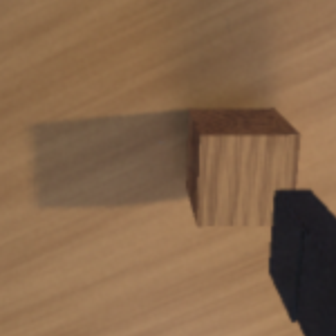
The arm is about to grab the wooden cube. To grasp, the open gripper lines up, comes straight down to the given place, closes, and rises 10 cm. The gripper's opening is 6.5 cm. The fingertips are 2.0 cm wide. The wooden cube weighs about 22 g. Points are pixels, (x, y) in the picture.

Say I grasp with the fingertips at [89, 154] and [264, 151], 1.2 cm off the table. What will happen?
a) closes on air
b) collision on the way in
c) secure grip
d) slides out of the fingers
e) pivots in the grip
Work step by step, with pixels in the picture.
Way in: a finger hits the wooden cube at [281, 143].
Answer: b
